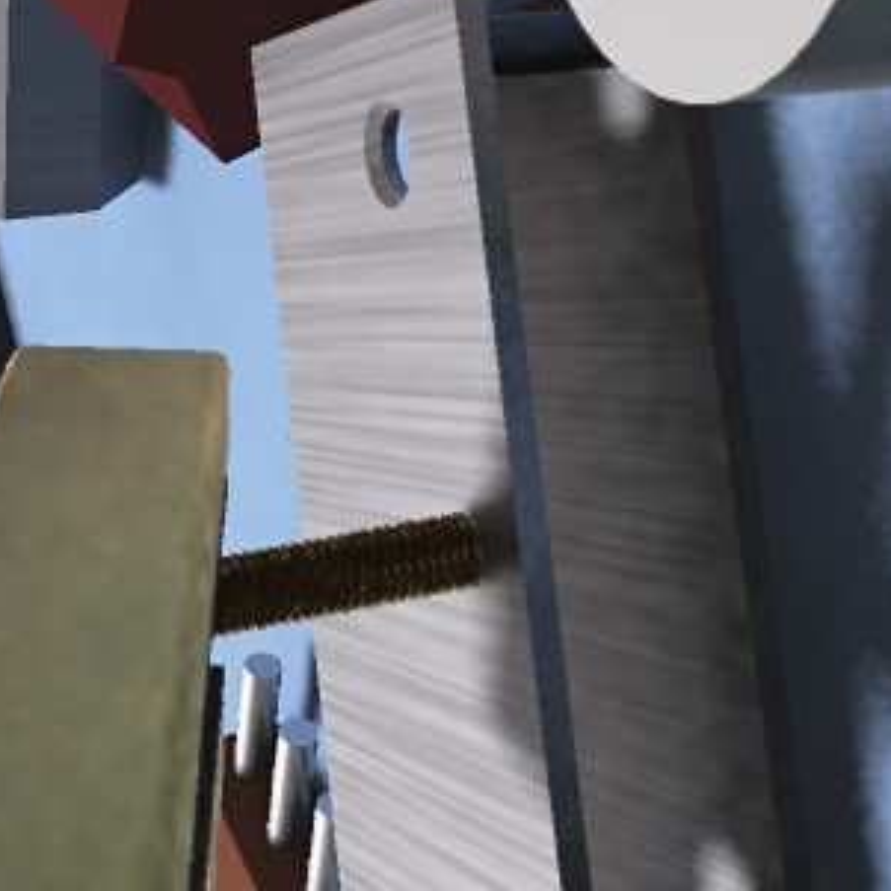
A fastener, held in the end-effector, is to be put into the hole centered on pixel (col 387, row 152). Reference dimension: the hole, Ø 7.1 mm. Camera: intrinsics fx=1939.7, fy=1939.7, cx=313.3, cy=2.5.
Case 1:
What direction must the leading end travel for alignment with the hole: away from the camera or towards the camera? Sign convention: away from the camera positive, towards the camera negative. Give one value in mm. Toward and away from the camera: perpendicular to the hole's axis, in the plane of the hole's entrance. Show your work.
Leading end at (469, 549), hole at (387, 152)
Gap along the axis ≈ 0.2 mm
Pushed straight in, it lands at (472, 548)
Its miss has a component of 28.3 px towards the camera
Scale that way ≈ 5.22 px/mm
Offset = 28.3 / 5.22 = 5.4 mm
Answer: 5.4

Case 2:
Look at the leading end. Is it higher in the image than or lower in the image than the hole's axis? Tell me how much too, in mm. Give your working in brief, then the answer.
Leading end at (469, 549), hole at (387, 152)
Gap along the axis ≈ 0.2 mm
Pushed straight in, it lands at (472, 548)
Its miss has a component of 403.4 px down in the image
Scale that way ≈ 12.72 px/mm
Offset = 403.4 / 12.72 = 31.7 mm
Answer: 31.7 mm lower

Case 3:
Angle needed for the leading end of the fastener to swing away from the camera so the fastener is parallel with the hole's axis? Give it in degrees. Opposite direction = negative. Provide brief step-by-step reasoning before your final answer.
If it were straight, the fastener would be seen about 65° from end-on
It's seen about 66° from end-on
Its back end leans 66 - 65 = 1° away from the camera, so its leading end points towards the camera
Answer: 1

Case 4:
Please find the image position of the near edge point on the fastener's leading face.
(485, 551)

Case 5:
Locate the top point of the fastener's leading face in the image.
(463, 510)

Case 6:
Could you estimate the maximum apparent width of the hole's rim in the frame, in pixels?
86

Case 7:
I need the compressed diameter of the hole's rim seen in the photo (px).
35

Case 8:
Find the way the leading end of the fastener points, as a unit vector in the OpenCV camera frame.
[0.93, -0.07, 0.36]

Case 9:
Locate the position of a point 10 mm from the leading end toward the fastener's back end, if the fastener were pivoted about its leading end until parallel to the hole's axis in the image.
(350, 571)
